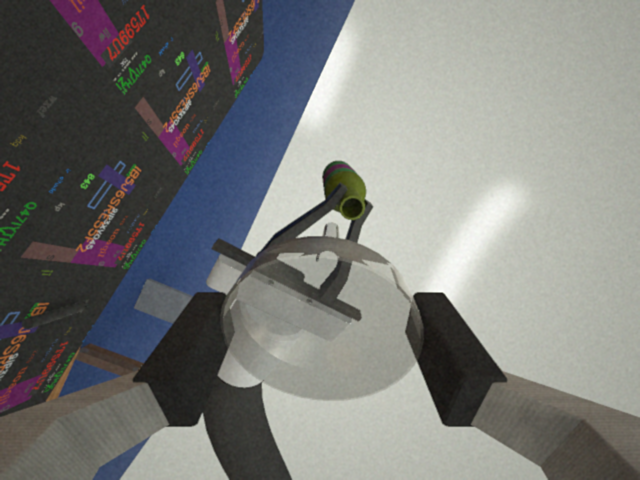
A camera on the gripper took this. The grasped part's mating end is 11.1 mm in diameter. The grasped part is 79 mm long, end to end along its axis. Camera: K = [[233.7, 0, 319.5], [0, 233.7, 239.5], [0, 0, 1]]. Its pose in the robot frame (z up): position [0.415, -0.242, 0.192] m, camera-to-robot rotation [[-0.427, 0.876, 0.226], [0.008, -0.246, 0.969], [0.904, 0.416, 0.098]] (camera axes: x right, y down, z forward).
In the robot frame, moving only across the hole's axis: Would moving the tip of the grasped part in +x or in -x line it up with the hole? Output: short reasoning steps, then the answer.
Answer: Move right ≈ 15.8 mm, along [-0.68, -0.04, 0.73]
Move away from the camera ≈ -2.4 mm, along [0.71, 0.19, 0.67]
x: 15.8 × -0.68 + -2.4 × 0.71 = -12.4 mm
Answer: -x

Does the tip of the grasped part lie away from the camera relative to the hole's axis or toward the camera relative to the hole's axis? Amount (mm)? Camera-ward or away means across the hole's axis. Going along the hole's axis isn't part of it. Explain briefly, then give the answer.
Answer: Tip at (331,229), hole at (352,208)
Gap along the axis ≈ 17.6 mm
Pushed straight in, it lands at (329,218)
Its miss has a component of 3.4 px away from the camera
Scale that way ≈ 1.46 px/mm
Offset = 3.4 / 1.46 = 2.3 mm
Answer: away, 2.3 mm

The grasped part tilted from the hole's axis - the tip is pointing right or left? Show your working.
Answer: Tip at (331,229)
50 mm back along its center line: (325,280)
If it were straight, that would be at (339,278)
The difference has a component of 13.6 px left
At about 2.53 px/mm, that's 13.6 / 2.53 = 5.4 mm
Its tail end leans asin(5.4 / 50) = 6° that way, so its tip points right
Answer: right

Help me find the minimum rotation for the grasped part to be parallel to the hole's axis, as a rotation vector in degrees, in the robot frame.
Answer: [-5, -1, -4]

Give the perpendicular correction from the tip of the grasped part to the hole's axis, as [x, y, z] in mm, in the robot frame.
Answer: [-12.4, -1.0, 9.9]

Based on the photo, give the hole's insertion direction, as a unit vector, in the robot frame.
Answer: [-0.17, 0.98, -0.10]

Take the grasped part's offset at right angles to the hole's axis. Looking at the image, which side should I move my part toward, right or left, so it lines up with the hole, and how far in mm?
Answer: Right, 15.8 mm
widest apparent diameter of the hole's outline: 21 px
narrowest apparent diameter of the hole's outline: 20 px
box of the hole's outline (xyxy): [341, 198, 362, 218]
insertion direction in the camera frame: [-0.02, -0.43, 0.90]
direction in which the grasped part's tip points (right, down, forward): [0.09, -0.44, 0.89]
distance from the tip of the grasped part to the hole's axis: 15.9 mm
